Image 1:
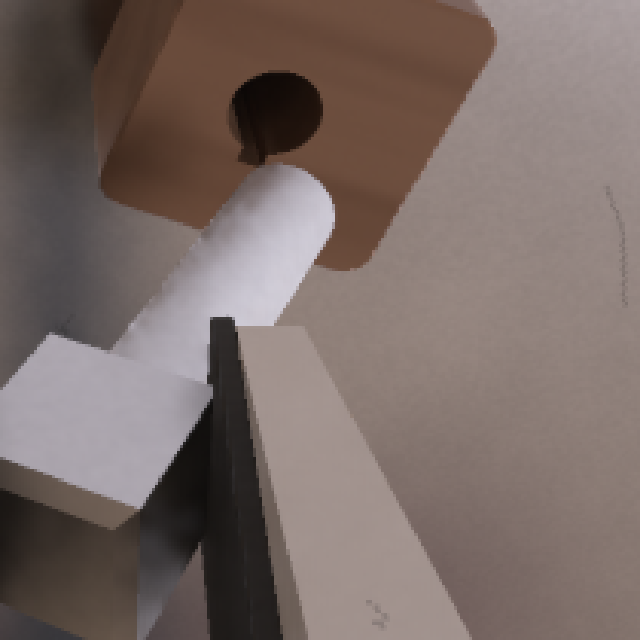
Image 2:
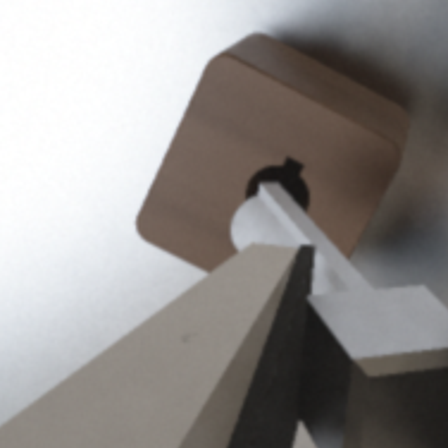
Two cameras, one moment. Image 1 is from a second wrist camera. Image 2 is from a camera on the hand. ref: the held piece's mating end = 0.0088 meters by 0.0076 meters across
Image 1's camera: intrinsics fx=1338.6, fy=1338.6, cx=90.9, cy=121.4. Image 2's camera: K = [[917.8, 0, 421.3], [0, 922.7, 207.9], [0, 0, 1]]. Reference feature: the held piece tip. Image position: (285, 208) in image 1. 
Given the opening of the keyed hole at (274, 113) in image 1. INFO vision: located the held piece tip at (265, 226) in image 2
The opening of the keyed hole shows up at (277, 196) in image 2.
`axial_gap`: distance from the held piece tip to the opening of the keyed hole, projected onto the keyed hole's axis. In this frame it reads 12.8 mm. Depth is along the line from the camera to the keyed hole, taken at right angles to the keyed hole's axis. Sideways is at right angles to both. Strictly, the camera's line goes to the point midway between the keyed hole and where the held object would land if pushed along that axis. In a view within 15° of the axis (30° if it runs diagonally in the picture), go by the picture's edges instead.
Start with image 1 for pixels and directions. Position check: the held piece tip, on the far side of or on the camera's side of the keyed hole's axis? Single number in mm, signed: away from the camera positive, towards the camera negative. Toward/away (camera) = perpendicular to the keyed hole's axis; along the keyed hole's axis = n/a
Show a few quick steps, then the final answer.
Image 1: tip at (285, 208), keyed hole at (274, 113)
Image 2: tip at (265, 226), keyed hole at (277, 196)
Let g be the gap along the axis, d the offset away from image 1's camera, and s the offset to the right in image 1
s ≈ -1.2 mm
In image 1 it looks 7.0 mm out along the axis: 0.52 g + 0.86 d + 0.01 s = 7.0
In image 2 it looks 3.5 mm out along the axis: 0.35 g - 0.68 d + 0.64 s = 3.5
Solving: g = 12.9 mm, d = 0.4 mm
Answer: 0.4
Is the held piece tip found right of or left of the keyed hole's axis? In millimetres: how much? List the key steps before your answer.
Tip at (285, 208), keyed hole at (274, 113)
Gap along the axis ≈ 12.8 mm
Pushed straight in, it lands at (262, 122)
Its miss has a component of 14.6 px left
Scale that way ≈ 12.19 px/mm
Offset = 14.6 / 12.19 = 1.2 mm
Answer: Left, 1.2 mm
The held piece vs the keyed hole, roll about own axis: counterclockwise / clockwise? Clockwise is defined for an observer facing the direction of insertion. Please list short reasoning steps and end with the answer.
Across its tip, its midline runs from (238, 196) to (334, 221)
Matched to the keyed hole, that would run from (243, 181) to (329, 235)
So it's rolled about 21° counterclockwise
Answer: Counterclockwise
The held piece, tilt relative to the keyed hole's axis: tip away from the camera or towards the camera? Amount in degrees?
Away, 10 degrees
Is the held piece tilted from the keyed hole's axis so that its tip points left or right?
Right
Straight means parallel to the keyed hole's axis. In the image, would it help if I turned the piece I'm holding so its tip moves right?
No
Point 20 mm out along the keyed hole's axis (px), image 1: (317, 256)
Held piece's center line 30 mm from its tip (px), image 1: (108, 461)
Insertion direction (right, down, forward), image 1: [-0.03, -0.50, 0.86]
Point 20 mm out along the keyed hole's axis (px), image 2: (240, 256)
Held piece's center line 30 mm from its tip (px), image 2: (372, 364)
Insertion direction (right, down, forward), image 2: [0.04, -0.31, 0.95]
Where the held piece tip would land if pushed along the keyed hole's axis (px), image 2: (286, 191)
